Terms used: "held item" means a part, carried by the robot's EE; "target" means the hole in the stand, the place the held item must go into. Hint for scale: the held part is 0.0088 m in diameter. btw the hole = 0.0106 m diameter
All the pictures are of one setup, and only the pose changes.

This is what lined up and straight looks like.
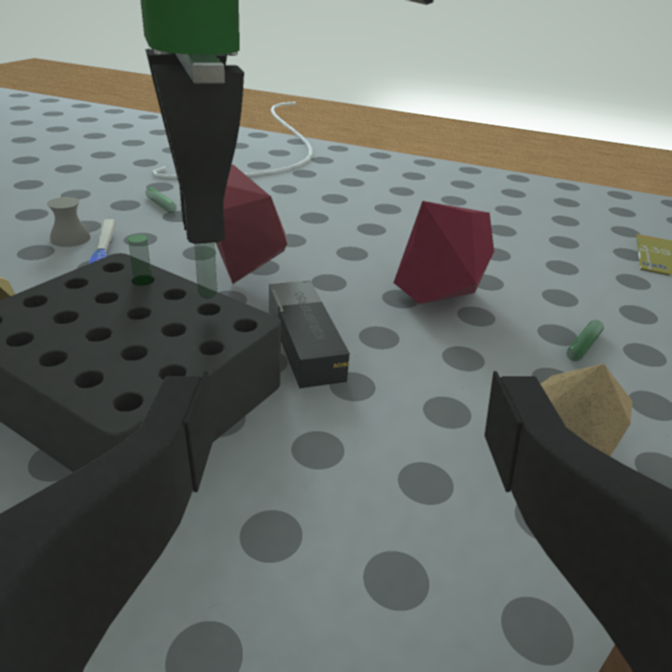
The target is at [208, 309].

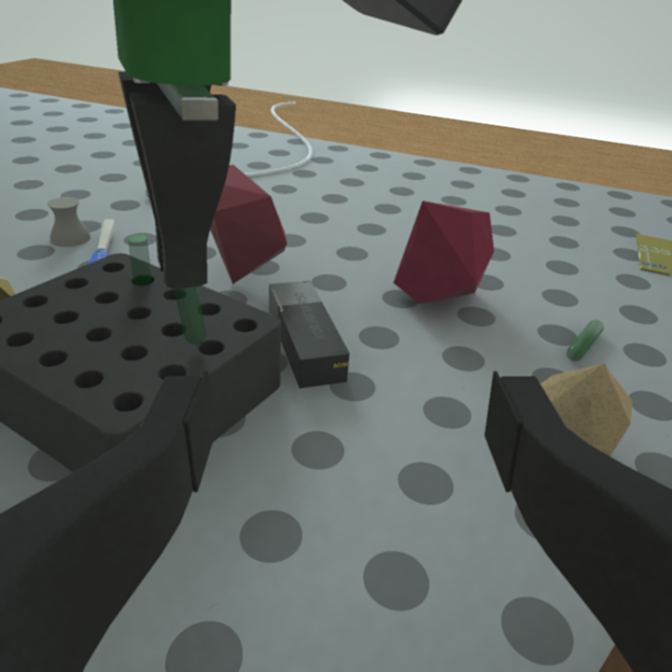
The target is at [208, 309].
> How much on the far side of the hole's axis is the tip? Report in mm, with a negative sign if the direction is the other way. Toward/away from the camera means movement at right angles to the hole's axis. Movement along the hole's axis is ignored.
-32

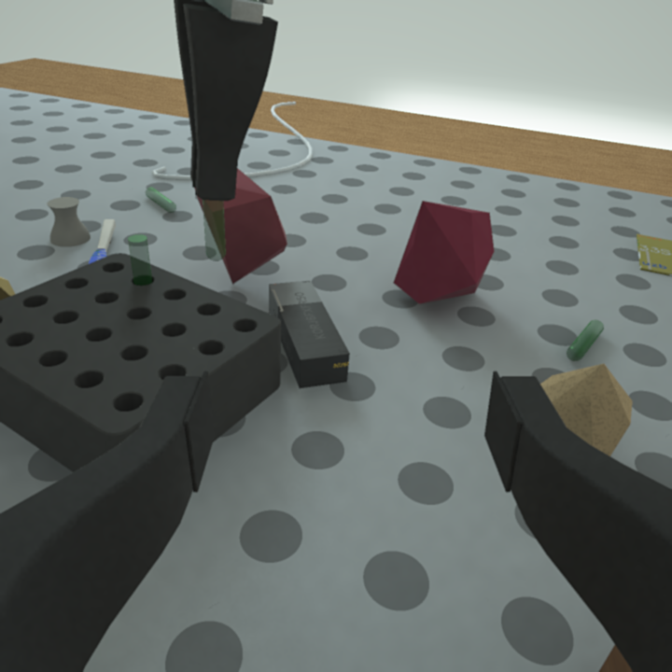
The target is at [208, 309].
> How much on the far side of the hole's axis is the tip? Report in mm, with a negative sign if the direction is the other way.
2
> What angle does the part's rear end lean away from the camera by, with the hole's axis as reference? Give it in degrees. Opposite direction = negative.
0

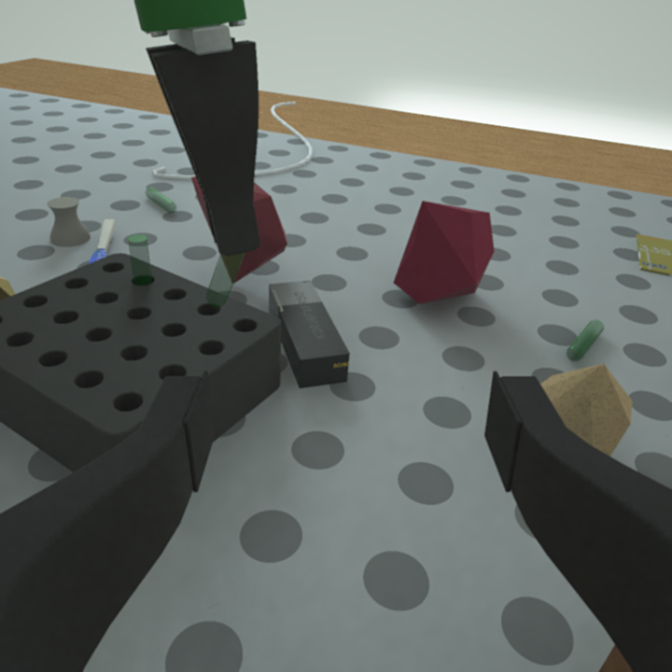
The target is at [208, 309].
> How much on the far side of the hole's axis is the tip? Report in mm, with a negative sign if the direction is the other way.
-26
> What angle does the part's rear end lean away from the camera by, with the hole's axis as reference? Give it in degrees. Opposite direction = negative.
-10

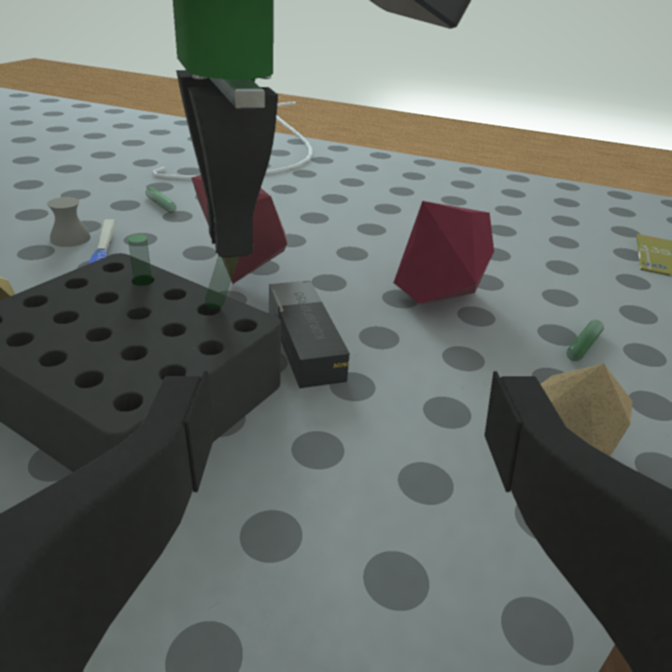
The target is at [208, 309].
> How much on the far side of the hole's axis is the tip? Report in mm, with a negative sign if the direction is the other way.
0
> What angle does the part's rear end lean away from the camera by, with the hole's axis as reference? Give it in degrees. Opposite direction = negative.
3

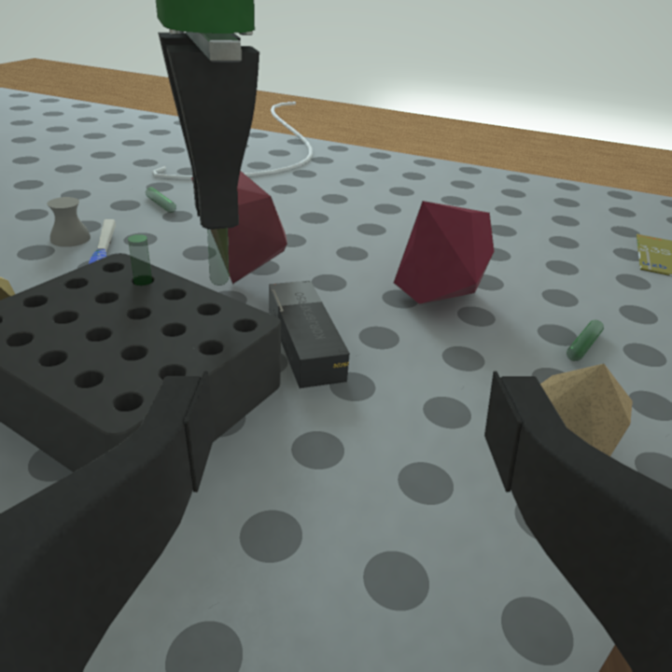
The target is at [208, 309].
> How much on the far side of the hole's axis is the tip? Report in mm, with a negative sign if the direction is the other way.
0
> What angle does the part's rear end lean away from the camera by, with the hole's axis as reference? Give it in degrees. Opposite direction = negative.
0
